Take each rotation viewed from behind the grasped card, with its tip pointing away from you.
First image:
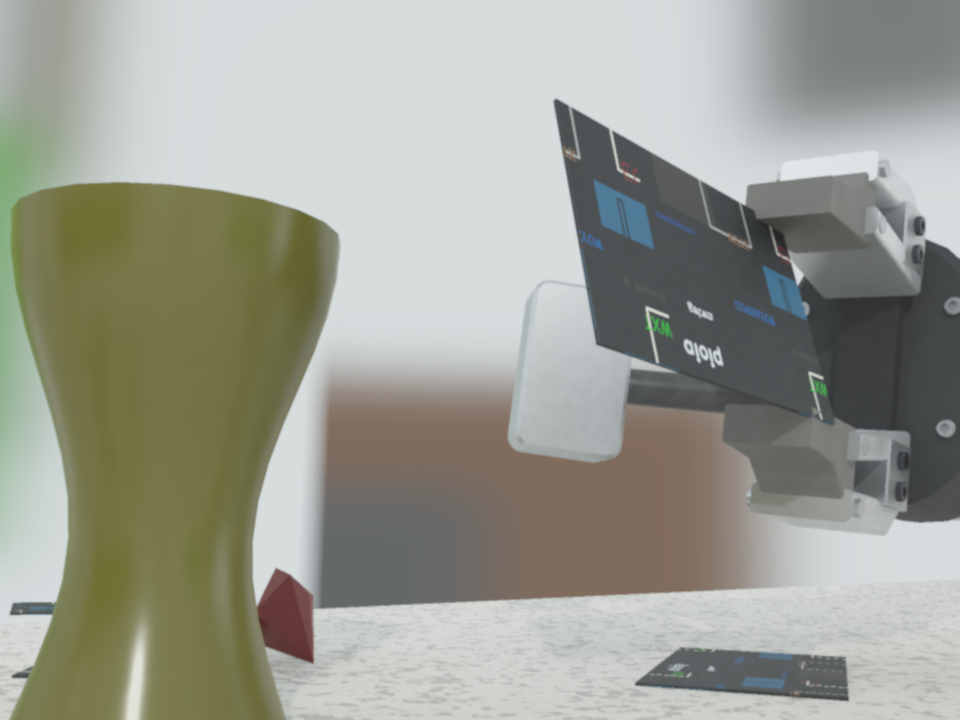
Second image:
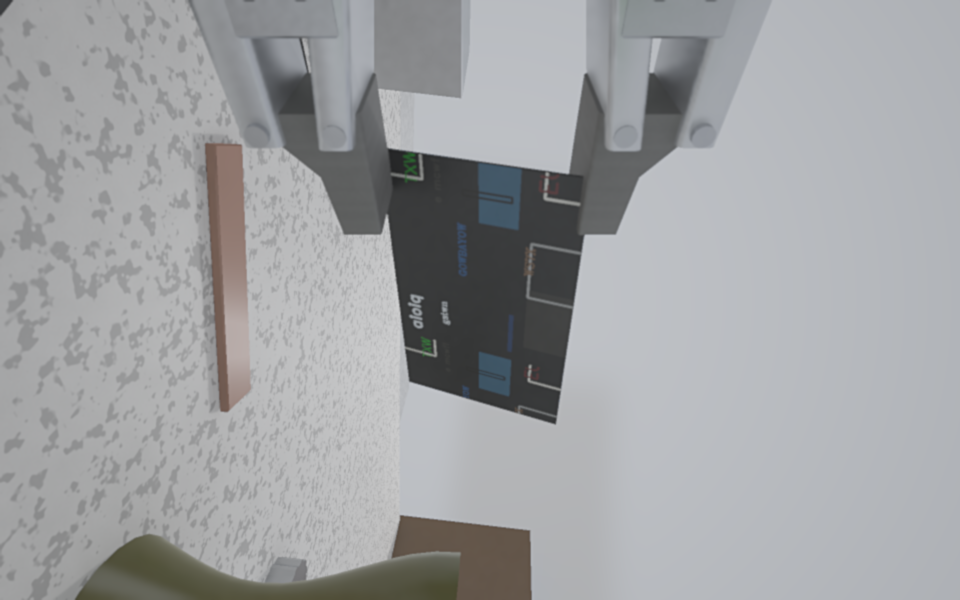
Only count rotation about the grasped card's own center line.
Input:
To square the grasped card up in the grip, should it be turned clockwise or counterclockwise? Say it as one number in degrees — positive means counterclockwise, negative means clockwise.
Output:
20.6
